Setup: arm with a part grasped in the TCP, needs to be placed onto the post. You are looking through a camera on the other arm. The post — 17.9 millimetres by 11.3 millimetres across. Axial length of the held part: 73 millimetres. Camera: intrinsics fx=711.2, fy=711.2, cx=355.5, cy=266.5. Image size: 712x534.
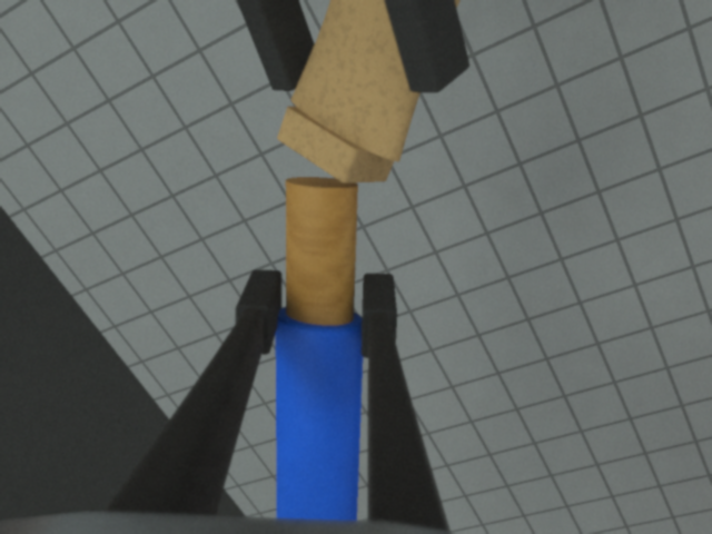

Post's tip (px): [321, 182]
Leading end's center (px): [331, 160]
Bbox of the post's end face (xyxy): [285, 176, 358, 188]
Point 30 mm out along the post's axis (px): [323, 50]
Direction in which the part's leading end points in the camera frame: [-0.35, 0.85, 0.40]
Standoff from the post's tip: 0.0047 m
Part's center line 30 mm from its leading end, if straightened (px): [334, 29]
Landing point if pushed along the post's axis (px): [331, 179]

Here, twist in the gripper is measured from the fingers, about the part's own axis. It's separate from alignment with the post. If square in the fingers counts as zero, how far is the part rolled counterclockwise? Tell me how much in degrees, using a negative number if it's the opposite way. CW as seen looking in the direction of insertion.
6

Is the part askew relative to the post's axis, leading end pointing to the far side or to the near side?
Far side

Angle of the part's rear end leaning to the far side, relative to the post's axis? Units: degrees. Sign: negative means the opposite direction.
-7

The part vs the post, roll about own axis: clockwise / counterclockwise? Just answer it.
Clockwise

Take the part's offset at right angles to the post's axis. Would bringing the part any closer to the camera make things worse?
No

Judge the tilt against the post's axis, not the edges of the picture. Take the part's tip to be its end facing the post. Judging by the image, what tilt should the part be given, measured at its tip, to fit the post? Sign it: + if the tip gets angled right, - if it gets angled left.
18°

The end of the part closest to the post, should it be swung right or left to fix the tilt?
It should be swung right.
